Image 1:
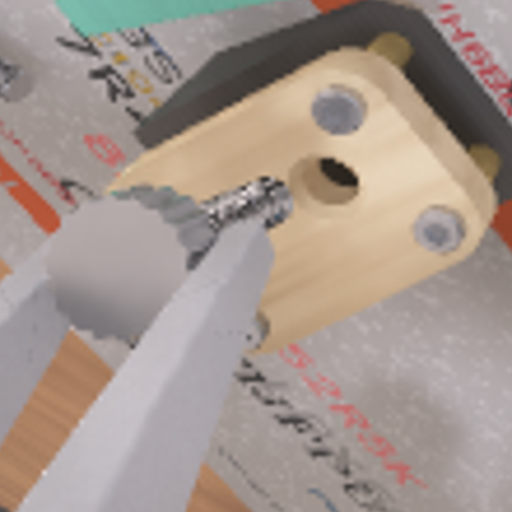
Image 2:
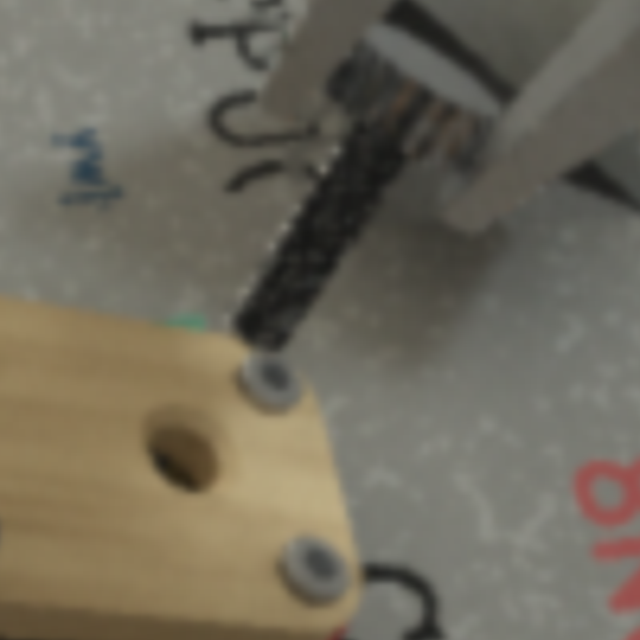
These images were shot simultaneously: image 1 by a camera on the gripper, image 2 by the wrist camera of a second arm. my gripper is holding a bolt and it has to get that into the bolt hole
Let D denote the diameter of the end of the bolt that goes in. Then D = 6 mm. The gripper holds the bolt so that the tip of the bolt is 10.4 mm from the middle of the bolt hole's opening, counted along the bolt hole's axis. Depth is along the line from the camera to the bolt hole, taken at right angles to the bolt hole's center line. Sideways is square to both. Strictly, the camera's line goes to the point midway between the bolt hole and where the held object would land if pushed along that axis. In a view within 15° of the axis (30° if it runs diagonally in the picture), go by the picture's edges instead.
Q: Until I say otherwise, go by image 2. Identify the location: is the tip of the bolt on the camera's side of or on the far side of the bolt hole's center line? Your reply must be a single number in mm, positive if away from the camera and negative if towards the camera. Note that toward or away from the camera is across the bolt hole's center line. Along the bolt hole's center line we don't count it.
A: 4.6
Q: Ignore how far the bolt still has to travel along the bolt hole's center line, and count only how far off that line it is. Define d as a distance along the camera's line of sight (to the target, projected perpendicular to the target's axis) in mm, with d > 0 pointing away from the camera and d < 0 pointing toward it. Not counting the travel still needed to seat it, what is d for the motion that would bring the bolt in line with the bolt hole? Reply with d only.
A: -4.6
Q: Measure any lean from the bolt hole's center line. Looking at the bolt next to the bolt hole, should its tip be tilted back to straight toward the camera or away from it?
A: Its tip should be tilted back away from the camera.
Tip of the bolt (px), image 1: (270, 200)
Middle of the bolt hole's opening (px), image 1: (326, 187)
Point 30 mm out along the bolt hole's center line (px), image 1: (200, 344)
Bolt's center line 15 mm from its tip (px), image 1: (193, 234)
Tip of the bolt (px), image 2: (252, 336)
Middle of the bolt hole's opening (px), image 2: (191, 450)
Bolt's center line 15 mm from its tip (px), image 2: (346, 192)
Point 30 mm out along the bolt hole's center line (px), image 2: (370, 228)
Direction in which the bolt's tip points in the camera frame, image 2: [-0.49, 0.76, 0.43]
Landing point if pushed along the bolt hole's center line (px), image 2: (196, 406)
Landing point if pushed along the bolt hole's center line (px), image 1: (310, 154)
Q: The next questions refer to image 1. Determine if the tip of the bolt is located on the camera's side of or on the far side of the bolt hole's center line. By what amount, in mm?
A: 2.9 mm to the camera's side
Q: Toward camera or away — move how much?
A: 2.9 mm away from the camera.
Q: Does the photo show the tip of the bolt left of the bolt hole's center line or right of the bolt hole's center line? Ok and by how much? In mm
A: 4.1 mm left
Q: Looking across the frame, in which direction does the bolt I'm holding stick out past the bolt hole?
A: To the left.
